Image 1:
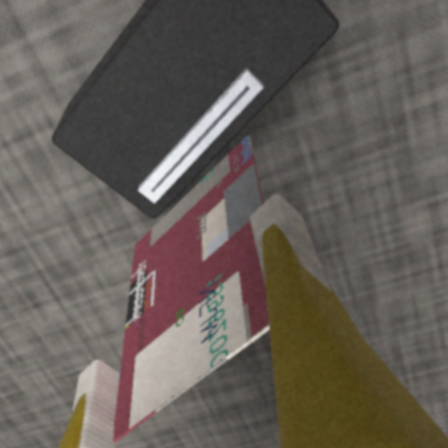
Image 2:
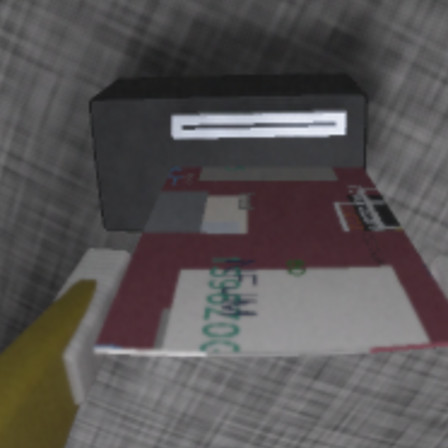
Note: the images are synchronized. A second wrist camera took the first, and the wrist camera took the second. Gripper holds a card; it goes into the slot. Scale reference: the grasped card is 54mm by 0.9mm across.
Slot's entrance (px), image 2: [259, 125]
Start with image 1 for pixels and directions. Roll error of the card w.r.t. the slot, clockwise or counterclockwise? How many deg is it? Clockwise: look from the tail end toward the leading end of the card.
Clockwise, 1 degree
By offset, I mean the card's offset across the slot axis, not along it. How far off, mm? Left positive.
2.8 mm
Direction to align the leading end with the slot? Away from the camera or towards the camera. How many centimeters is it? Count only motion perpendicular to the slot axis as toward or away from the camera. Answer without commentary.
Towards, 0.09 cm
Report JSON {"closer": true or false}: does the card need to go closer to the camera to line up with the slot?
{"closer": true}
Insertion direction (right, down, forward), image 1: [0.03, -0.62, 0.79]
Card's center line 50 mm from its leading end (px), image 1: [189, 286]
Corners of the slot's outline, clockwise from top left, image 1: [245, 86], [249, 89], [154, 192], [151, 189]
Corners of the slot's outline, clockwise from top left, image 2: [183, 124], [335, 121], [334, 126], [183, 129]
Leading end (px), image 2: [268, 169]
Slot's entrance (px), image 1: [197, 142]
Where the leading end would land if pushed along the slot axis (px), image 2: [266, 129]
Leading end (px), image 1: [188, 194]
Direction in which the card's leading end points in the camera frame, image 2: [-0.08, -0.23, 0.97]
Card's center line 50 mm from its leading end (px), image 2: [275, 245]
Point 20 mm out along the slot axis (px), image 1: [197, 164]
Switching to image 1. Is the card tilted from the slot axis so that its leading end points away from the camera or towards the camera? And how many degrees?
Towards, 2 degrees
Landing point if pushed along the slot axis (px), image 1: [190, 144]
